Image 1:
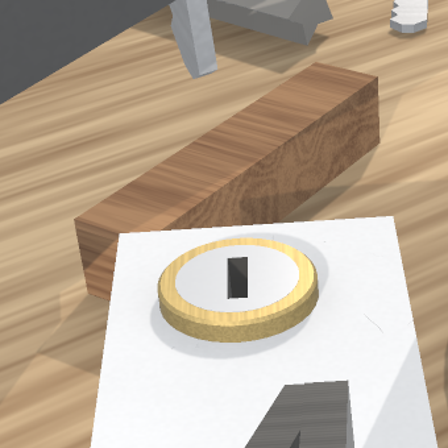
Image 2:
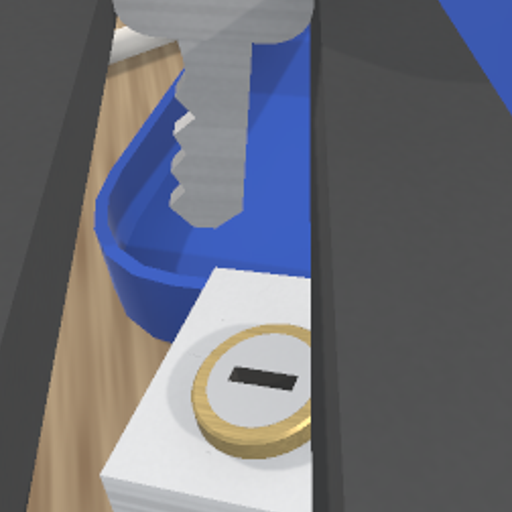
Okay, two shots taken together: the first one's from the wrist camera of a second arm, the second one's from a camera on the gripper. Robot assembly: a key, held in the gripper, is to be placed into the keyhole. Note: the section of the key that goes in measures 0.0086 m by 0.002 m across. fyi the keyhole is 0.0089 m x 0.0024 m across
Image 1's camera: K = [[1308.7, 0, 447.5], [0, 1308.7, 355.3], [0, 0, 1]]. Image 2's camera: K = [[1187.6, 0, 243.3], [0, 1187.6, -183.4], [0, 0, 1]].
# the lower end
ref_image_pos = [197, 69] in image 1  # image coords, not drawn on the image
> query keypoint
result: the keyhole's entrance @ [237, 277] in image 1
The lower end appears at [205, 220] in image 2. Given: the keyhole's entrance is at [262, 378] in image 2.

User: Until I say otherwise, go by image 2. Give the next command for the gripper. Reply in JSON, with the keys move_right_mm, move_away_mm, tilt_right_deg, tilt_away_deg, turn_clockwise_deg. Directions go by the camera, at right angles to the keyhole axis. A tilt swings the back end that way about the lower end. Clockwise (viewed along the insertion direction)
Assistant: {"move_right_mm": 1.1, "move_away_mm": 1.3, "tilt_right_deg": -13, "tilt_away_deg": 12, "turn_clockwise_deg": 20}
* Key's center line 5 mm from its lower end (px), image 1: [191, 32]
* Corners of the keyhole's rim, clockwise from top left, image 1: [227, 258], [247, 256], [248, 297], [227, 299]
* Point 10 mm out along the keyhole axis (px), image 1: [229, 203]
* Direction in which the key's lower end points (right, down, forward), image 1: [-0.02, 0.59, 0.81]
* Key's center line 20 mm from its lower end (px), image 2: [210, 89]
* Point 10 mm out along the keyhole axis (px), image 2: [244, 317]
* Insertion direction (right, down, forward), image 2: [0.23, 0.91, 0.34]
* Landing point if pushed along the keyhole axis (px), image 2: [256, 389]
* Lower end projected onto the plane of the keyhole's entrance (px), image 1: [222, 277]
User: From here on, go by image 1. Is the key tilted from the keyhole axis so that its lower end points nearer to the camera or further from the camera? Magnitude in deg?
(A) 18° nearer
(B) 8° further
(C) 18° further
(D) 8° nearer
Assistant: C
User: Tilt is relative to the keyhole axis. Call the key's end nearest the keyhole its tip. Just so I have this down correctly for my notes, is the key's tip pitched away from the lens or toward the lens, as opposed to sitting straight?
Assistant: Away
